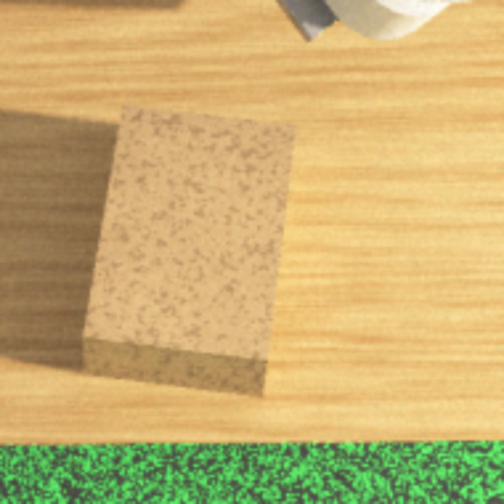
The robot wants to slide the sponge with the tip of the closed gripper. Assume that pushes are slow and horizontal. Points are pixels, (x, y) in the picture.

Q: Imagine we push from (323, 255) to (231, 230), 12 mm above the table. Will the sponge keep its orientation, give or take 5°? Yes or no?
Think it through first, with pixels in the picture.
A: In the picture, it goes mostly left.
The center of mass is at (191, 248).
The push's line passes above the center of mass.
Pushing left, above the center of mass, turns it counterclockwise.
Answer: No
